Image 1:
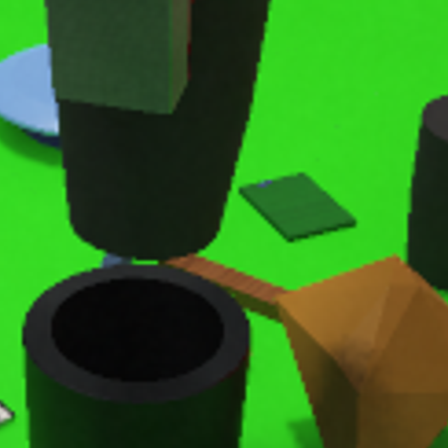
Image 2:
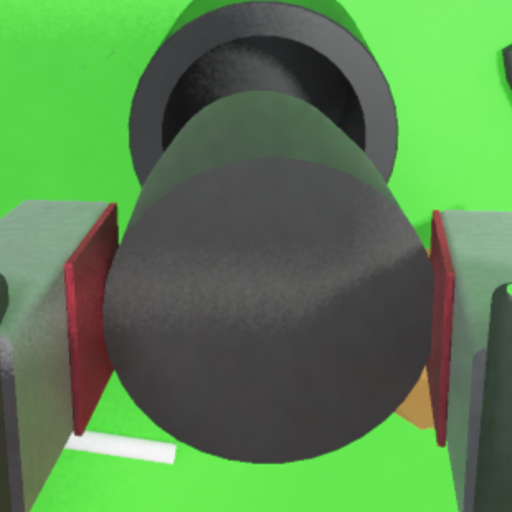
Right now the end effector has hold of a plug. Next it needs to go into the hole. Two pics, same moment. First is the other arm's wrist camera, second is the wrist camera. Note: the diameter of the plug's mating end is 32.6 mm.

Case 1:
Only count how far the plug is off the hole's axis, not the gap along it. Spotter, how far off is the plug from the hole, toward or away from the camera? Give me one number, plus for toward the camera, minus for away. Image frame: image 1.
+0.7 mm

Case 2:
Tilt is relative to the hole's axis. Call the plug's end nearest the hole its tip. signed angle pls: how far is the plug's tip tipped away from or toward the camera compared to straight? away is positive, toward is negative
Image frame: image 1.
-2°

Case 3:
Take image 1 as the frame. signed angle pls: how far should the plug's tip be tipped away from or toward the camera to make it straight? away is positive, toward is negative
+2°

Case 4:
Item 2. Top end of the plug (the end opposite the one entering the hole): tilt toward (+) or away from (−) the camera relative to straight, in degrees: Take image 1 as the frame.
-2°

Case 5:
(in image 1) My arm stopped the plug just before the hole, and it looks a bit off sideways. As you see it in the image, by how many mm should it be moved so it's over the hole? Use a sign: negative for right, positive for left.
+0.8 mm

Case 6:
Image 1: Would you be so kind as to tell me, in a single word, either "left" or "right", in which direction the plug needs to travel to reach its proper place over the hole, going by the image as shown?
left

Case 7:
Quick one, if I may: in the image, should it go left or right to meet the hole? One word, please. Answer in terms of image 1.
left

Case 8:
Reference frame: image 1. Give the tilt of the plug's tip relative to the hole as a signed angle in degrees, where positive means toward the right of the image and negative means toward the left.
-2°

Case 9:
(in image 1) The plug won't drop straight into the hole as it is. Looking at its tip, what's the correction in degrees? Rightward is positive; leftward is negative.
+2°
